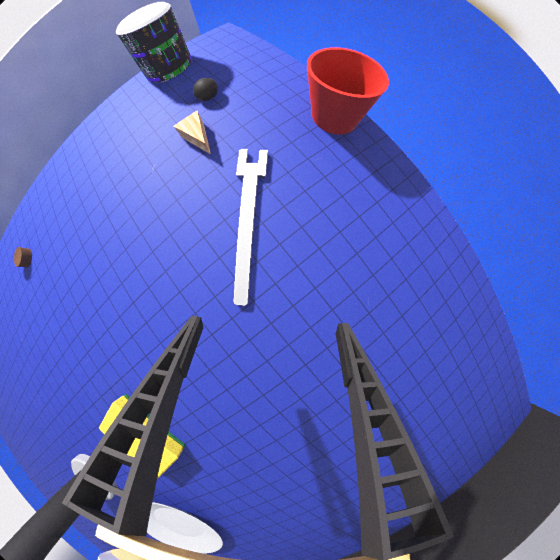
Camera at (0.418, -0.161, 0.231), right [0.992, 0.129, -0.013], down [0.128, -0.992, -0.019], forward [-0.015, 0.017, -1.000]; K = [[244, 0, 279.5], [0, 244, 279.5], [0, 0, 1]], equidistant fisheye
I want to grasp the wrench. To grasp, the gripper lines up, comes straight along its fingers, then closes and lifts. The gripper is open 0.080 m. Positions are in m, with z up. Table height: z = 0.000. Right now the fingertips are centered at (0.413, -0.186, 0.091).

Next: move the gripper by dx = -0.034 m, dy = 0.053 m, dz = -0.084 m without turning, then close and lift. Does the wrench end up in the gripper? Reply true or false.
true
